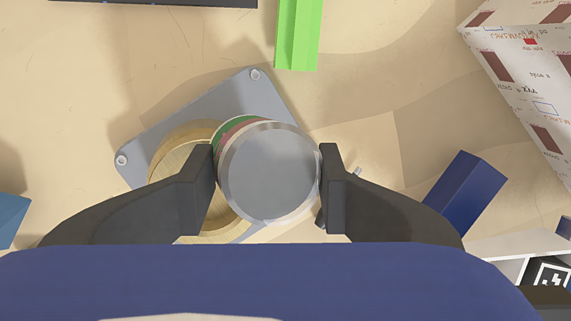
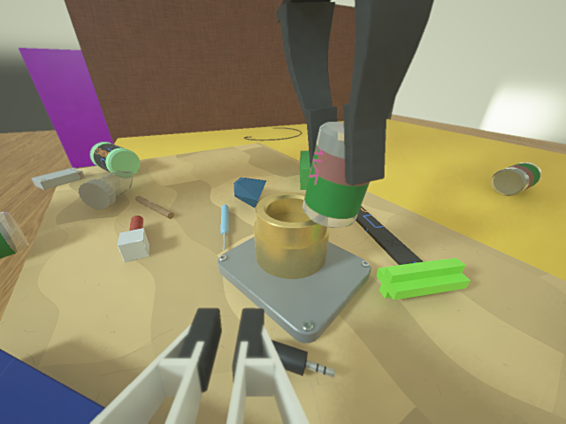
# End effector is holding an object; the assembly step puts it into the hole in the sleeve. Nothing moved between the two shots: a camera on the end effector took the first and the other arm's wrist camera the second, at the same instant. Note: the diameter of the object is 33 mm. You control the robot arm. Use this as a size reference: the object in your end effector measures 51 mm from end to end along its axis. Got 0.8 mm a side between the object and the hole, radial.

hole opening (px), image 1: (206, 195)
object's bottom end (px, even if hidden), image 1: (247, 154)
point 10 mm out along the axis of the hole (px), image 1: (206, 203)
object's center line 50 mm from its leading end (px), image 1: (274, 175)
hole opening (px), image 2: (292, 207)
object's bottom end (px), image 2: (328, 213)
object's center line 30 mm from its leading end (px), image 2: (341, 168)
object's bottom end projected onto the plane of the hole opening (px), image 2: (327, 216)
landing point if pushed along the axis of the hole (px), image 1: (246, 153)
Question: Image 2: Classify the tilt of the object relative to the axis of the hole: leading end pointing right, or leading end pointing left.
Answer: left
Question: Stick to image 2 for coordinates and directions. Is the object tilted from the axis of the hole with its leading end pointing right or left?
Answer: left
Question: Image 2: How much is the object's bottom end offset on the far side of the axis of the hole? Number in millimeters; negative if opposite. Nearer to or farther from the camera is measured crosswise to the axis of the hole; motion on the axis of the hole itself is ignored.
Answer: -9
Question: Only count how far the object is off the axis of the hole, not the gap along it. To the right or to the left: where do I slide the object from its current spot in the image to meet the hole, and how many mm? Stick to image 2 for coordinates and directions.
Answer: To the left, 23 mm
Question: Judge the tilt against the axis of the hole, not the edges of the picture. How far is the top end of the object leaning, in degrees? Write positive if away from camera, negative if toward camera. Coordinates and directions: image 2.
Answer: -1.9°
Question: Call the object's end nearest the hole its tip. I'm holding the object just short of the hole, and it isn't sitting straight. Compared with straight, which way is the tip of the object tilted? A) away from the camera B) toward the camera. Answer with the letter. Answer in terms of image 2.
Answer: A
